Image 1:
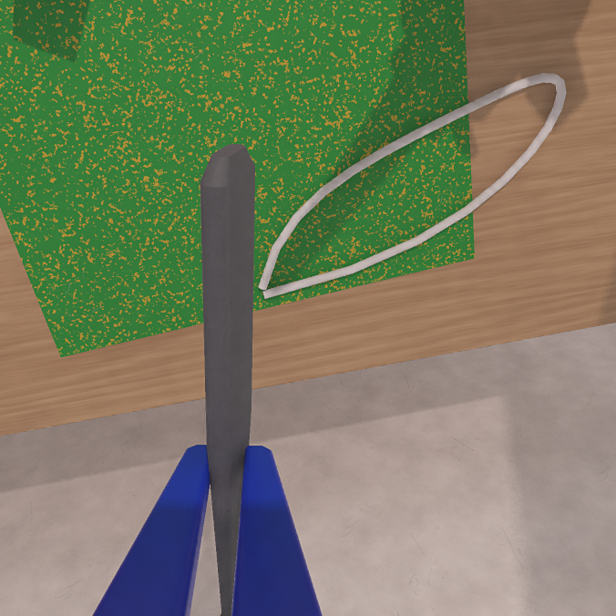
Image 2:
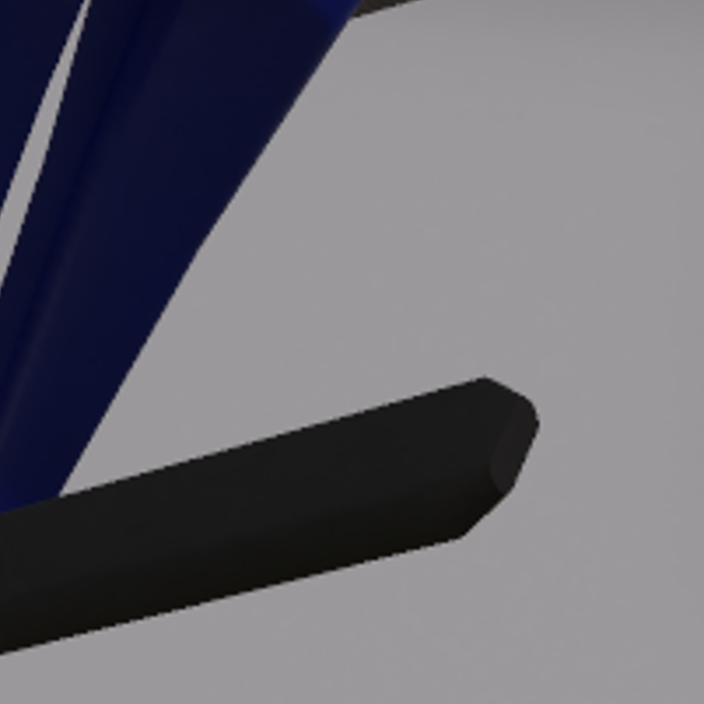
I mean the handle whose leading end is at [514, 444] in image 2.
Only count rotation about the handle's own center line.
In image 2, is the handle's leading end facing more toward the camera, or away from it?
Toward

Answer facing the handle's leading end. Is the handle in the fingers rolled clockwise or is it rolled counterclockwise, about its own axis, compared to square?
Clockwise
